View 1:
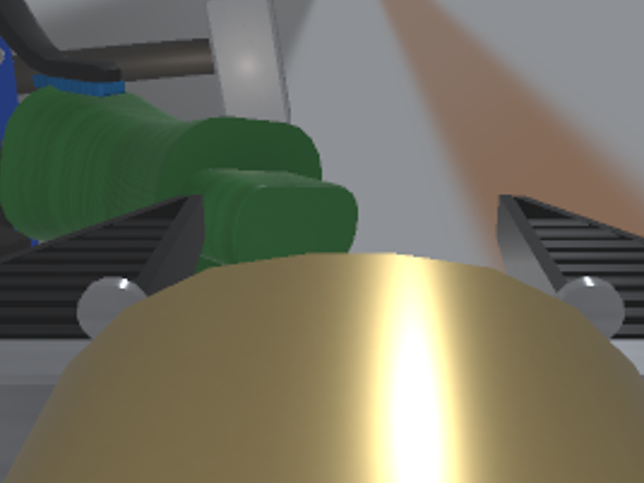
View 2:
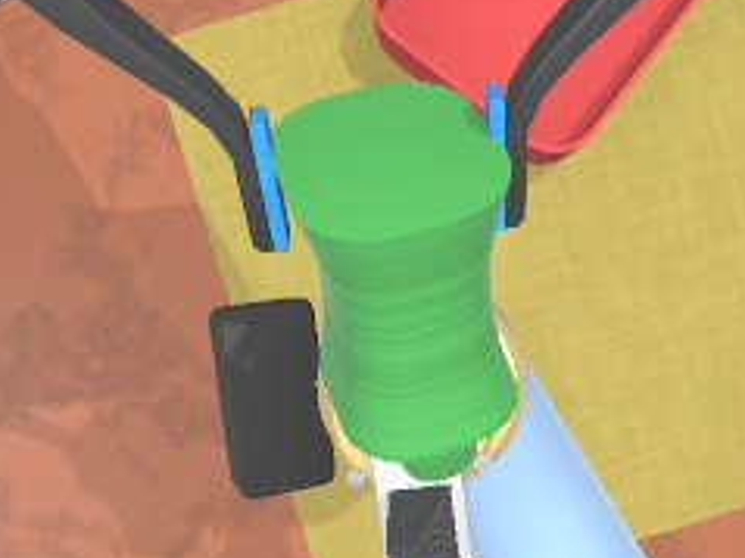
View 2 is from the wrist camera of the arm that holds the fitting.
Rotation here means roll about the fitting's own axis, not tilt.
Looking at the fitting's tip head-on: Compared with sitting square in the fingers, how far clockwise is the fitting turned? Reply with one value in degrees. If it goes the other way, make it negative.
14
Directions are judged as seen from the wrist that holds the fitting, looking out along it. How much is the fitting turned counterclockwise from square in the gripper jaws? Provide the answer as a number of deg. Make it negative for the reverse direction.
14
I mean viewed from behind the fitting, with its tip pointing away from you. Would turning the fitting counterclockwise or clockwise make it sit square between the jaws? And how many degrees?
Clockwise, 14°
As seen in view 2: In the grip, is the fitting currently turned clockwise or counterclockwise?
Counterclockwise
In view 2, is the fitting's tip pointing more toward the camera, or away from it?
Away
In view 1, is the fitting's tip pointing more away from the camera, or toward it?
Toward
